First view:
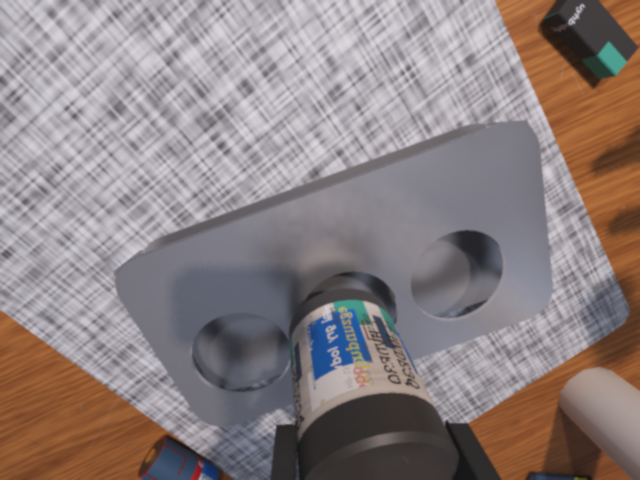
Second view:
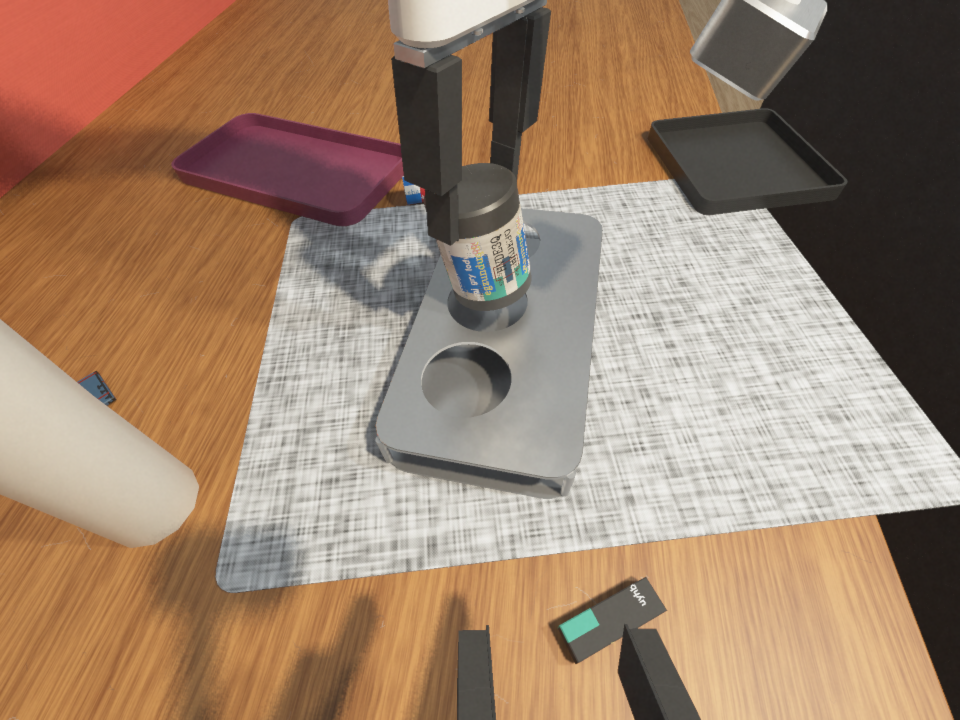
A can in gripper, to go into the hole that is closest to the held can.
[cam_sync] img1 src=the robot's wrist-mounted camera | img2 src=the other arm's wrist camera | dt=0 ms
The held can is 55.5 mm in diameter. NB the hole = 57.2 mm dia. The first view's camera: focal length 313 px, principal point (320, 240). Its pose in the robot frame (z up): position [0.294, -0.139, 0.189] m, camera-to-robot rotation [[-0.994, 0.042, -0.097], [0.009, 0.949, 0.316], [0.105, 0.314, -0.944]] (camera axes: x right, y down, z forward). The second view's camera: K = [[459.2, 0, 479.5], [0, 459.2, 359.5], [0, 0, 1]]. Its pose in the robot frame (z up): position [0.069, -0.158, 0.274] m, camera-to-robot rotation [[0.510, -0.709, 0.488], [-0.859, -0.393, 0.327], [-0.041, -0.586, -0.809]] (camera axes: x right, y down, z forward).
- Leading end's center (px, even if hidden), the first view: (339, 327)
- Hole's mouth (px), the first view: (349, 317)
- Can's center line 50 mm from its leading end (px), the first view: (363, 414)
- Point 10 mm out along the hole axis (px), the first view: (353, 326)
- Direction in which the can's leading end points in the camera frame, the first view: [-0.14, -0.47, 0.87]
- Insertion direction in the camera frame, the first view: [-0.11, -0.31, 0.94]
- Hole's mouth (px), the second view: (487, 300)
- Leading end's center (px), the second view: (492, 284)
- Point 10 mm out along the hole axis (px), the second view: (486, 290)
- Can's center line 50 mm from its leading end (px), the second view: (477, 224)
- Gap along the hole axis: 9.2 mm
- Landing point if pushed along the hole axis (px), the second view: (492, 293)
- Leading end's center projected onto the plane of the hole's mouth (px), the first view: (336, 317)
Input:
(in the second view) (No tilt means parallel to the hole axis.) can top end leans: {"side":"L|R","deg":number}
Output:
{"side":"L","deg":9}
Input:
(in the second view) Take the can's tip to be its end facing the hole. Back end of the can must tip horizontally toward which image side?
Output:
Right
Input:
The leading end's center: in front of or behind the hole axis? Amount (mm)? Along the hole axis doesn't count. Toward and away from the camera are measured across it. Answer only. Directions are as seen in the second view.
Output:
Behind, 6.7 mm
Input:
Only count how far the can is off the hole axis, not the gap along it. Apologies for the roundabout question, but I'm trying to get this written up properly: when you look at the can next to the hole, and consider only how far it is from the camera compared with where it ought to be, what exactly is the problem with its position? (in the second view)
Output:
It's too far from the camera
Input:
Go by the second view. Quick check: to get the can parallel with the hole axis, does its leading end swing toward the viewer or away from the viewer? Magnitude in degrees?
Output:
Away, 3 degrees
